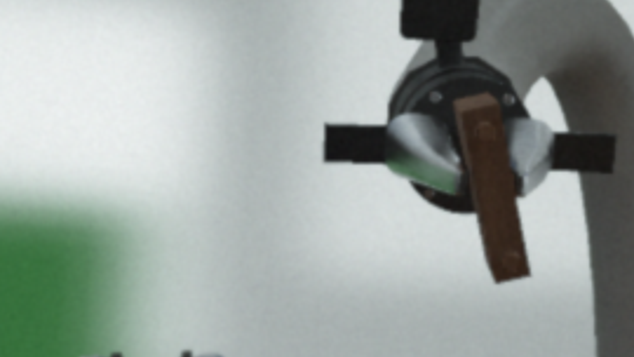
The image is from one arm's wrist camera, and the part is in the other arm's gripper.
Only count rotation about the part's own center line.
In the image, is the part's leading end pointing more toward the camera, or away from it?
toward

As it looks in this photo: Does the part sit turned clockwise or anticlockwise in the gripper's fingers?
anticlockwise

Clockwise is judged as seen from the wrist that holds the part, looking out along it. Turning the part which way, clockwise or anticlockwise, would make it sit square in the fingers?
anticlockwise

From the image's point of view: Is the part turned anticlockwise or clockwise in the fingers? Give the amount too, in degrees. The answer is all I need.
anticlockwise, 15°

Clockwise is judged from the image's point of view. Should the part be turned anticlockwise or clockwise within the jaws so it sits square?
clockwise
